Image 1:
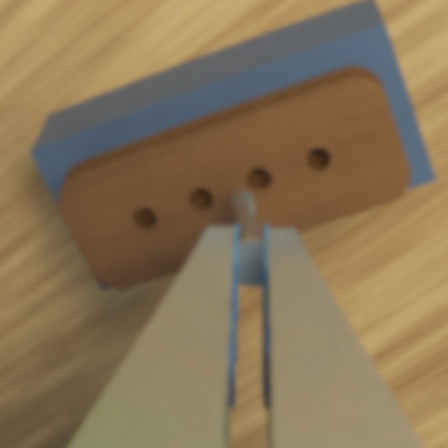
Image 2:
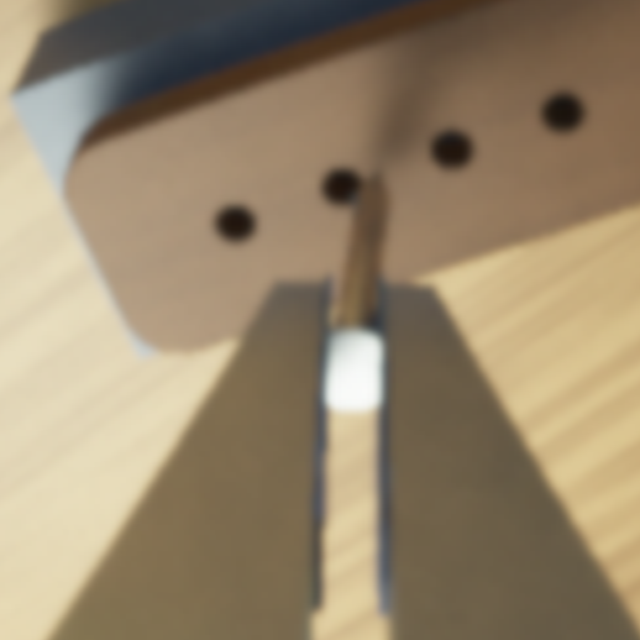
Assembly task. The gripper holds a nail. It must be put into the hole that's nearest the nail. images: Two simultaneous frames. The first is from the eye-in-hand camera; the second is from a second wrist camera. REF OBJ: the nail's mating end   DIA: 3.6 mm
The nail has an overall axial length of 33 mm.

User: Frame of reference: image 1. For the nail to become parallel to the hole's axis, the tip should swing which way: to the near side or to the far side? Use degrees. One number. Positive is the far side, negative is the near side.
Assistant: -6

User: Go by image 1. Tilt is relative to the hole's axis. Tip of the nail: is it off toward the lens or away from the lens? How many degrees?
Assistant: Away from the lens, 6°

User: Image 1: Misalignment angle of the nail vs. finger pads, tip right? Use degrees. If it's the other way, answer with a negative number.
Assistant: -4

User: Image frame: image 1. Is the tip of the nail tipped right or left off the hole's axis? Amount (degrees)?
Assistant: left, 4 degrees

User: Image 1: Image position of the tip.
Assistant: (240, 188)

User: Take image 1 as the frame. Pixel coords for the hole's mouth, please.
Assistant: (259, 179)

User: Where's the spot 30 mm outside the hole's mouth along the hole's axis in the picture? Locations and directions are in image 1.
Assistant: (259, 261)

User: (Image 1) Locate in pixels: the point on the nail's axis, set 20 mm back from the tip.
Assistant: (247, 230)

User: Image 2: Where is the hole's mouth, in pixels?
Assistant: (342, 187)

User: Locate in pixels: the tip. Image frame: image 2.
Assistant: (377, 171)

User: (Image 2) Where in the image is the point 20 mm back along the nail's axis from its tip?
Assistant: (361, 283)

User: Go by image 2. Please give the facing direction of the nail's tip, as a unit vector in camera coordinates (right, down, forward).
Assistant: [0.08, -0.59, 0.80]

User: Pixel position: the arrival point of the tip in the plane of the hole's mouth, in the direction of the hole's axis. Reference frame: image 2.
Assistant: (377, 170)

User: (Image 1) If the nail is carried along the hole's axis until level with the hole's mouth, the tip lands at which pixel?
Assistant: (240, 188)

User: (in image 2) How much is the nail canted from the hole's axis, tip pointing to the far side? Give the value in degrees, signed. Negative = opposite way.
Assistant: -6
